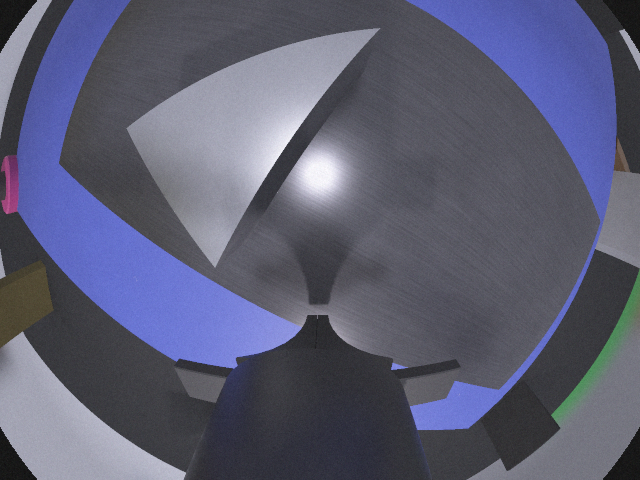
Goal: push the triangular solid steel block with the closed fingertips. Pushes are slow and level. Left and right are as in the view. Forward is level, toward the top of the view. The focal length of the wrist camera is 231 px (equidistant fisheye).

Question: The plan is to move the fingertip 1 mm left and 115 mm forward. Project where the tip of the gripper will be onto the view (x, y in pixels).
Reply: (316, 102)

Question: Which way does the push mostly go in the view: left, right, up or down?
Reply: up

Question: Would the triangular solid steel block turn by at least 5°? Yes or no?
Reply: Yes
